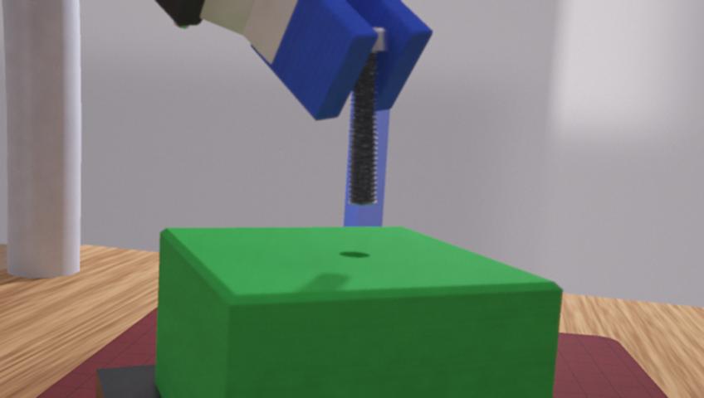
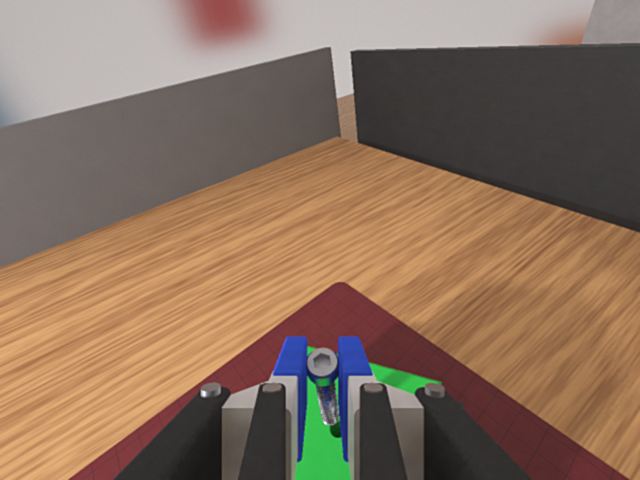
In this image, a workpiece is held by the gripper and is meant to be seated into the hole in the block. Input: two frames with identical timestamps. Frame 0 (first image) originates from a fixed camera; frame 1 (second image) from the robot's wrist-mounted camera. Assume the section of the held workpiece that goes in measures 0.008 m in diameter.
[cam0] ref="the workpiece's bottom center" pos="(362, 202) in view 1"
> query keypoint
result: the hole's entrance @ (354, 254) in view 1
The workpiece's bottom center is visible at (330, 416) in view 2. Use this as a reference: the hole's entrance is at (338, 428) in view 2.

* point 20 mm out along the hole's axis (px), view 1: (359, 180)
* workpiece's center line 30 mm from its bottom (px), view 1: (363, 89)
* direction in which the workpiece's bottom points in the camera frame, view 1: [-0.01, 0.99, 0.17]
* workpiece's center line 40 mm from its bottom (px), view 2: (323, 369)
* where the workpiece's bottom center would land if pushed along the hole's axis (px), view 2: (334, 428)
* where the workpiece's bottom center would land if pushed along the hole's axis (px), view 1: (359, 253)
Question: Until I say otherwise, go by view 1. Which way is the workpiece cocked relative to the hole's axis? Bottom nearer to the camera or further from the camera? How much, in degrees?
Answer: further, 3°
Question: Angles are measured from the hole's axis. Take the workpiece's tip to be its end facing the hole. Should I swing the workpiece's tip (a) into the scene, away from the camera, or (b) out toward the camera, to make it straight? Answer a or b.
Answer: b
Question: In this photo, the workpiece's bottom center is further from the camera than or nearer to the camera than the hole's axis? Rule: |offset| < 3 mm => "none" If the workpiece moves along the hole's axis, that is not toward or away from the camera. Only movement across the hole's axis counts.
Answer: none
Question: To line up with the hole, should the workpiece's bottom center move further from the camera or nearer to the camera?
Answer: nearer
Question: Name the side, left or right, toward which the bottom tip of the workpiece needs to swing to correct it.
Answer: left
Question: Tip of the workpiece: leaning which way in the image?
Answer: Right
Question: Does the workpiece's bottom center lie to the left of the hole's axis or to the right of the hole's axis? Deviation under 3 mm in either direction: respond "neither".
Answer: neither
